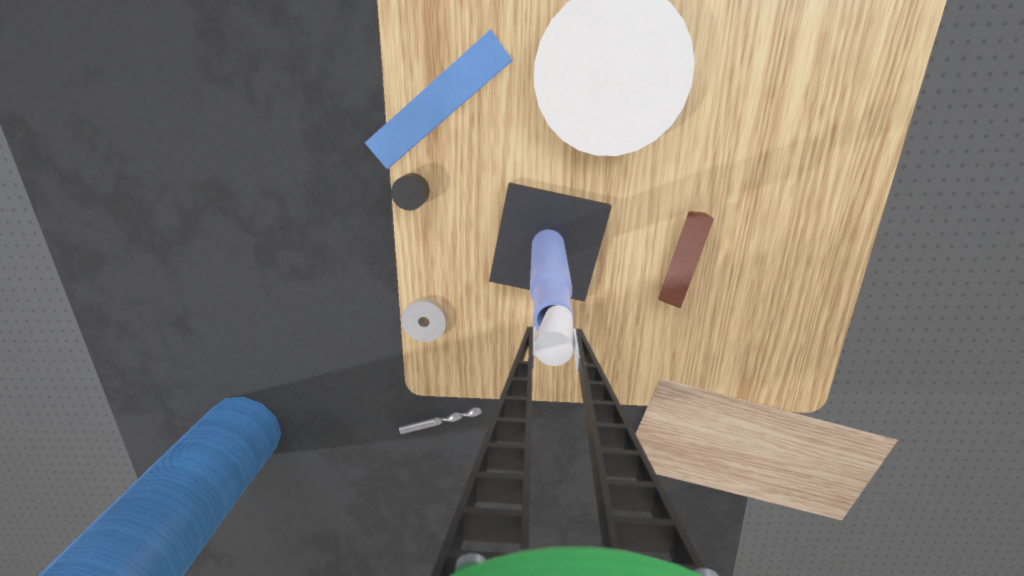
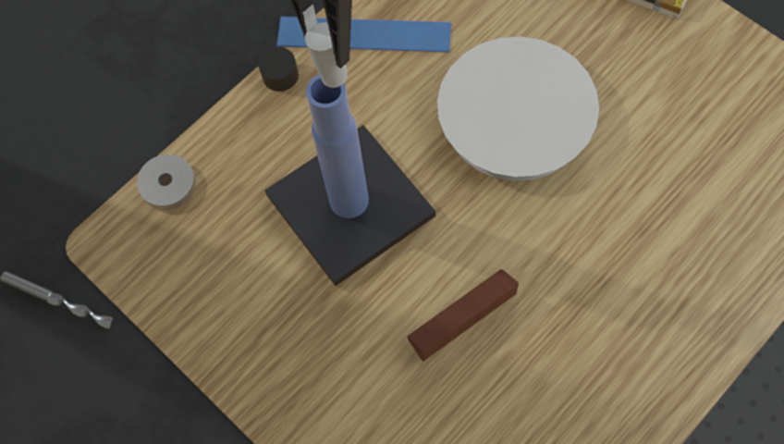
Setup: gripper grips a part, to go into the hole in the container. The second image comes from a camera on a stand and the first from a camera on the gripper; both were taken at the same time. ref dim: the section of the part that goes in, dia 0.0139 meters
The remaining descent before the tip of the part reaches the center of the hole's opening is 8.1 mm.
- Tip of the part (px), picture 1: (558, 317)
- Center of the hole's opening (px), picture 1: (552, 319)
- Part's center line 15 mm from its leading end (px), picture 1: (556, 333)
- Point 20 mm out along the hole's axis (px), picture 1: (554, 339)
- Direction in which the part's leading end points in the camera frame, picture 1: [0.16, -0.36, 0.92]
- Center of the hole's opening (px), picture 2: (325, 90)
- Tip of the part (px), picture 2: (334, 76)
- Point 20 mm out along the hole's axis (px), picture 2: (320, 66)
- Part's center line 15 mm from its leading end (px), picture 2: (328, 56)
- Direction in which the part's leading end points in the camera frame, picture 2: [0.13, 0.46, 0.88]
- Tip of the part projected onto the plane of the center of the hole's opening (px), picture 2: (336, 86)
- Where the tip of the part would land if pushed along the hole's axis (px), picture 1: (557, 310)

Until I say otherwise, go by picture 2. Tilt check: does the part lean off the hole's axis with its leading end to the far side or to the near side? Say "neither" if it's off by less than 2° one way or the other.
Near side

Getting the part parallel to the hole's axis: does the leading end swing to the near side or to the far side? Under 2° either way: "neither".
Far side

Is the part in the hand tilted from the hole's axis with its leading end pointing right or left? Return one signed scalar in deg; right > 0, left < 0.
+4

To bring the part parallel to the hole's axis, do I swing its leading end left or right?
Left

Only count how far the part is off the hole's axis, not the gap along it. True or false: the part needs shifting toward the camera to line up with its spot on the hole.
True

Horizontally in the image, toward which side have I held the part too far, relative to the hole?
The right.

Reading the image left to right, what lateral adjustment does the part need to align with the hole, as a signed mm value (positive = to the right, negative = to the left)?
-5.0 mm
